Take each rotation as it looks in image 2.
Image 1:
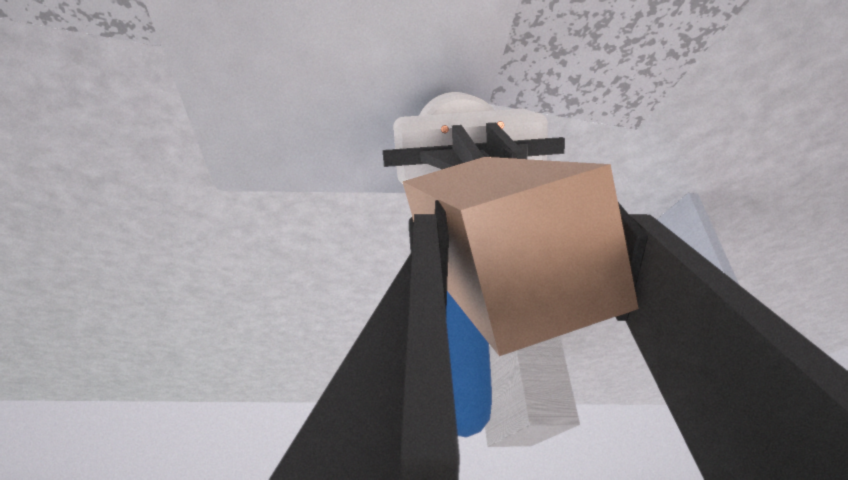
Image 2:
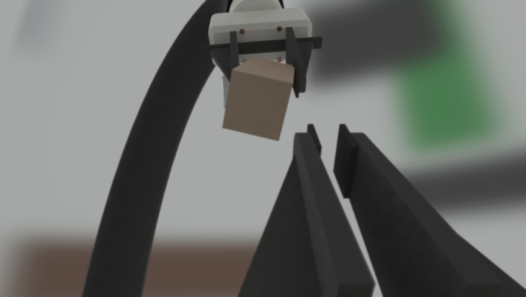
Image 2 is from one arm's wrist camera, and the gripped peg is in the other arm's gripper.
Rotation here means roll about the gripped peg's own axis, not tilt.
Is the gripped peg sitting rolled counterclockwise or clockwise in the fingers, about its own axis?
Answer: Clockwise
